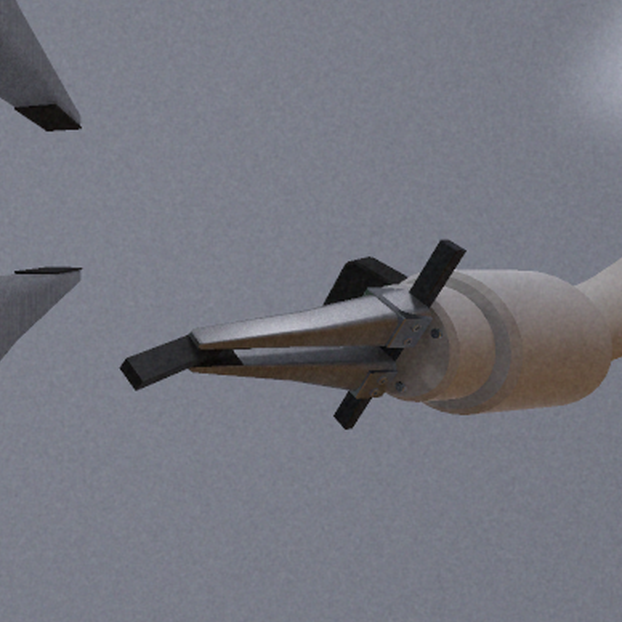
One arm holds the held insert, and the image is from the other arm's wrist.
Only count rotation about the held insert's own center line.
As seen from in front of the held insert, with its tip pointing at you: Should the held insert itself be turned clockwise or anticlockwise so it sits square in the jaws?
anticlockwise
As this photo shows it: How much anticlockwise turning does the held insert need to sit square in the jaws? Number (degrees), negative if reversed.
+13
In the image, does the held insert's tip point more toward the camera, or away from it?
toward
